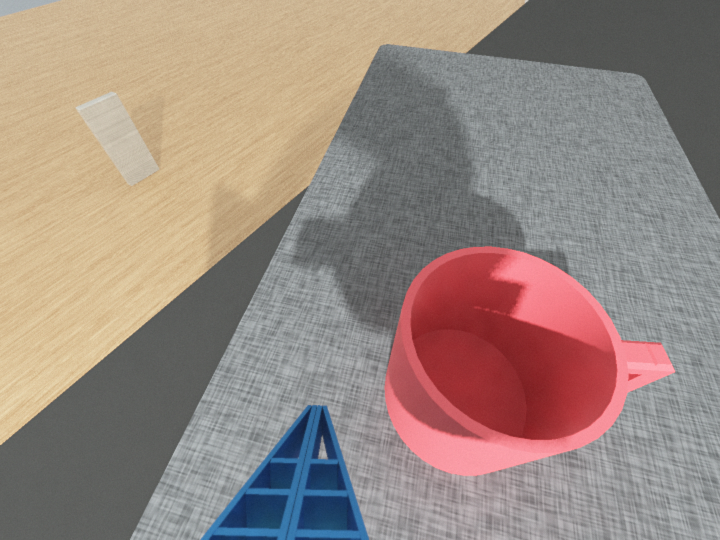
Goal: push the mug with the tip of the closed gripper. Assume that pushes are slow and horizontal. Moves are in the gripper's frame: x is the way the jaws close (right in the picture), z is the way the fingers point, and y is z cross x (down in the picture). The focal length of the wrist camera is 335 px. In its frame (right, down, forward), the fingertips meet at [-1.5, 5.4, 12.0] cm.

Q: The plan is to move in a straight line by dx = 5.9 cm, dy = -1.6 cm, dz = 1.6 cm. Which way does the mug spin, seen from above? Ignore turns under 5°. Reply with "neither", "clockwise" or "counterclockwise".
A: neither

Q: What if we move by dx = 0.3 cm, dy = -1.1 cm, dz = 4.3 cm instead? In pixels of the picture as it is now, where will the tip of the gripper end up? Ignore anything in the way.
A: [335, 343]

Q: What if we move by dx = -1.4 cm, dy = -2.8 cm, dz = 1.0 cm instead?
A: [283, 335]

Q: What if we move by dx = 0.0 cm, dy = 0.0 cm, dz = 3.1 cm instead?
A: [326, 377]

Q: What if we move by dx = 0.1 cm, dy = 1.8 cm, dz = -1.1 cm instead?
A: [315, 488]

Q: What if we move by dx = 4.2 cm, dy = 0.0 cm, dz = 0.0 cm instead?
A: [433, 422]

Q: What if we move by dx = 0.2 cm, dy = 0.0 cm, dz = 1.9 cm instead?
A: [328, 391]

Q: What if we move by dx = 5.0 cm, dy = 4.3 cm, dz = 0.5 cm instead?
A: [444, 511]

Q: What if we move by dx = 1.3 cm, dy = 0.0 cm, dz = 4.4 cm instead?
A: [355, 365]
